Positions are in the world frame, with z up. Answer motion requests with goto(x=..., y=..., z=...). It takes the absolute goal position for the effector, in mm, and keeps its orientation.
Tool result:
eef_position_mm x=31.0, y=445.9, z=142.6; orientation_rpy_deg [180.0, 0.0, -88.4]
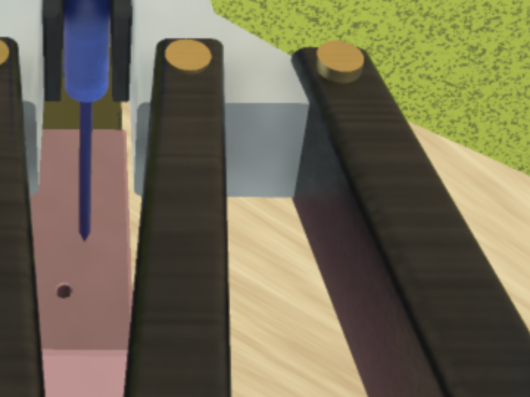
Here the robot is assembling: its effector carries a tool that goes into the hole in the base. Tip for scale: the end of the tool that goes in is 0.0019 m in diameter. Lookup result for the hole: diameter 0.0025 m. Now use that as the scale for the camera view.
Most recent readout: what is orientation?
[180.0, 0.0, -88.4]
